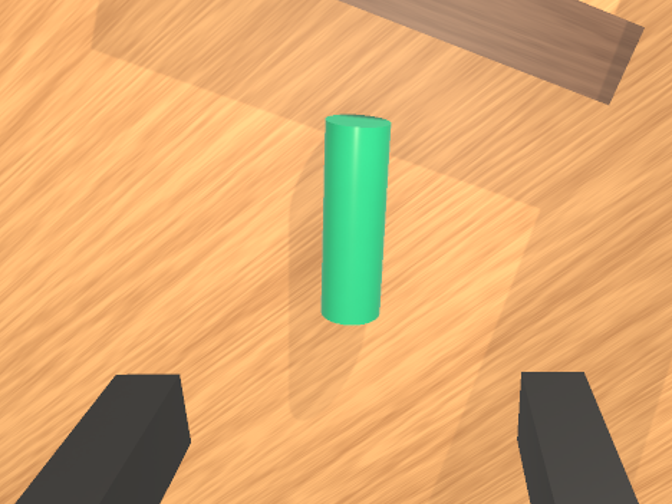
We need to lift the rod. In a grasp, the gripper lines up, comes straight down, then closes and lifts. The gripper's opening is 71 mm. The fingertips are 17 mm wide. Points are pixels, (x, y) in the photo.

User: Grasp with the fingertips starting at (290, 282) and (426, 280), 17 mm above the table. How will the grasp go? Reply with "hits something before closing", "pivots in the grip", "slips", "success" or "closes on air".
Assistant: success
